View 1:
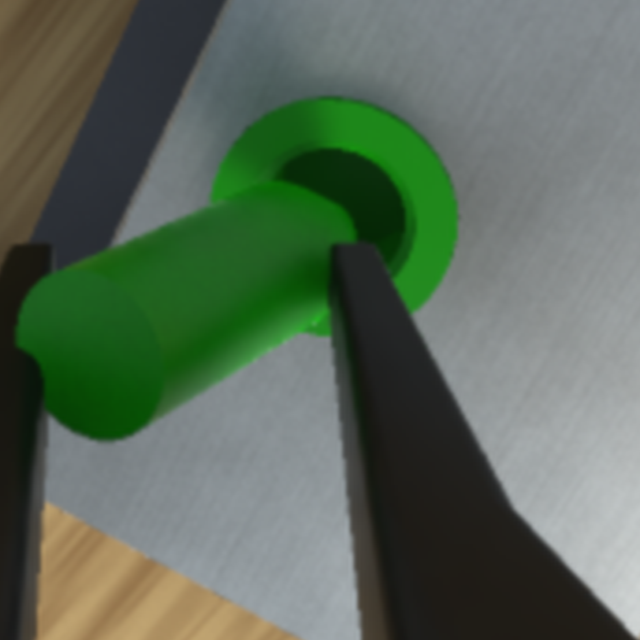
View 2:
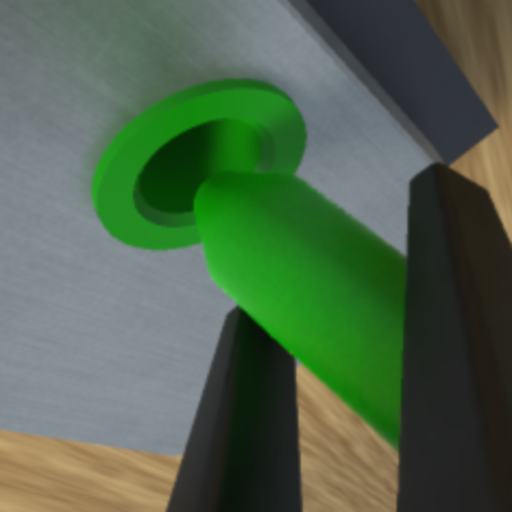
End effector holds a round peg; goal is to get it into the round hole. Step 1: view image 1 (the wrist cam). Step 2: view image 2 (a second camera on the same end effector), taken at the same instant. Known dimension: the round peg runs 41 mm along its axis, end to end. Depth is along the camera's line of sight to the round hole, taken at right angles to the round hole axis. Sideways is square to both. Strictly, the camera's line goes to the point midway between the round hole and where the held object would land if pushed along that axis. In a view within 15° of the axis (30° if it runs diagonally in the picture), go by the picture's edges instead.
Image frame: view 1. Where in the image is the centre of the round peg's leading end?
[325, 231]
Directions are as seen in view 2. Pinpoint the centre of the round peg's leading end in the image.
[218, 197]
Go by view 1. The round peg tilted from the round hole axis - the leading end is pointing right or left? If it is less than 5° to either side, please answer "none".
Right
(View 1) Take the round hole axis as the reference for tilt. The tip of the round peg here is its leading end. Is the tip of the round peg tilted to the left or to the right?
The tip is tilted to the right.
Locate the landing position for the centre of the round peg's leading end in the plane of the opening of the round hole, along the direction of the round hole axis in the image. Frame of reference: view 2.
[206, 175]
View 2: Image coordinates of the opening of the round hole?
[206, 175]
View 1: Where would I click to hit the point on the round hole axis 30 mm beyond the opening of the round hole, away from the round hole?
[276, 326]
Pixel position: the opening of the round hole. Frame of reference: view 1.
[331, 221]
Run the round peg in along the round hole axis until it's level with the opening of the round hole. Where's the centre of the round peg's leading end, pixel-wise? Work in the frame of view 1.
[331, 221]
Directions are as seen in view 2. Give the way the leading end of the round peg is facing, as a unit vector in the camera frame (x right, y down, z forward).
[-0.63, -0.50, 0.59]
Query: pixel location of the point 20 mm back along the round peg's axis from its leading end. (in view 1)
[222, 286]
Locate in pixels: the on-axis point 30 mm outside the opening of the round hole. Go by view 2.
[327, 389]
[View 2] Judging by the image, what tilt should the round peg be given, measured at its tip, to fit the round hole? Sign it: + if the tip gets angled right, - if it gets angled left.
15°
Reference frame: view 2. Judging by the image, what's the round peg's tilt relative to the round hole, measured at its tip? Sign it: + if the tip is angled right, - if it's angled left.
-15°
